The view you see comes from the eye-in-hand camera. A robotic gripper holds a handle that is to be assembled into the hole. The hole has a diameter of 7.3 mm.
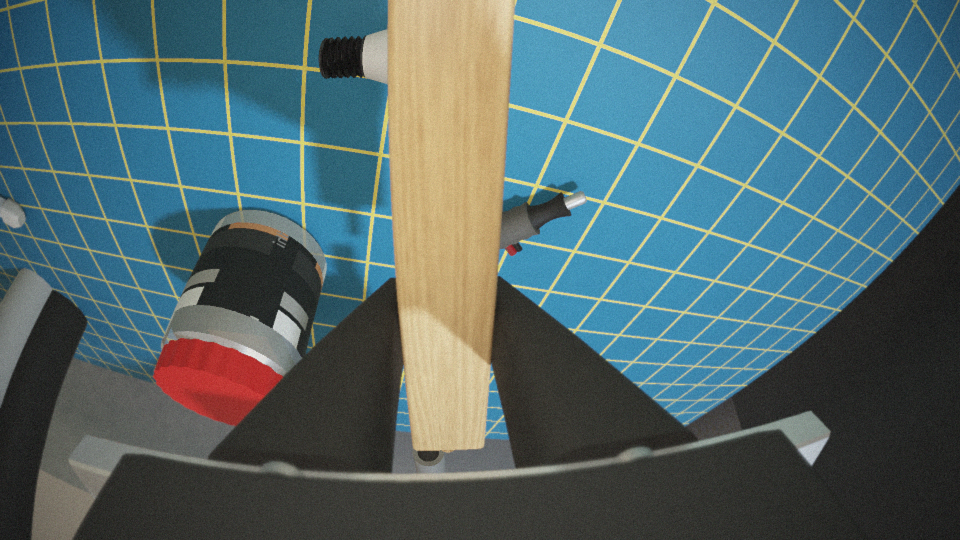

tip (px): (447, 444)
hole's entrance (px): (428, 452)
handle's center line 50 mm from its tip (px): (446, 348)
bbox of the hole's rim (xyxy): [417, 442, 439, 461]
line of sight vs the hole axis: 25.3 deg
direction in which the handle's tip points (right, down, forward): [-0.05, 0.76, 0.65]
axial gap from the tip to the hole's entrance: 5.7 mm
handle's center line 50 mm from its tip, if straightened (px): (443, 348)
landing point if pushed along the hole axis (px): (448, 452)
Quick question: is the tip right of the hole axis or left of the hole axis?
right
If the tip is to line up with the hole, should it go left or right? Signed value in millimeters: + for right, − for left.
-6.6
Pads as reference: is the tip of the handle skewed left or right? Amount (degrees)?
0.0 deg
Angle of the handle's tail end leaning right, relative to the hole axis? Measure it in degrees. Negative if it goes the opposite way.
+0.6
